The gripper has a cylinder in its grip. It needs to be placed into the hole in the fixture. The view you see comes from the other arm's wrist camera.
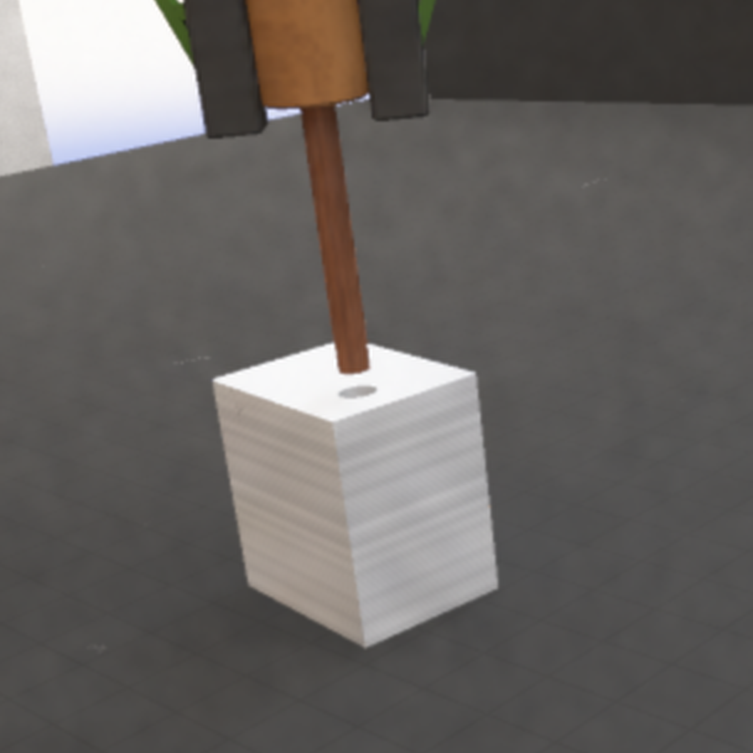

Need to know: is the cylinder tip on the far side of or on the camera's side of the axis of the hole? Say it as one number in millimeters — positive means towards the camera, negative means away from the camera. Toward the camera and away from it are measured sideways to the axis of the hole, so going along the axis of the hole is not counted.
0.1
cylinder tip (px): (354, 369)
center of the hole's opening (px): (357, 391)
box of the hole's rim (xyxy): [337, 385, 378, 398]
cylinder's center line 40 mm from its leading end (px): (315, 93)
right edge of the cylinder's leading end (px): (371, 367)
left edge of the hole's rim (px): (337, 394)
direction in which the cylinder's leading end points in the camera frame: [0.10, 0.92, 0.39]
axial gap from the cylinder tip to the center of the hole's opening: 3.5 mm
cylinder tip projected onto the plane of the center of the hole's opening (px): (357, 391)
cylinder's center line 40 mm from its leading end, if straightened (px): (316, 93)
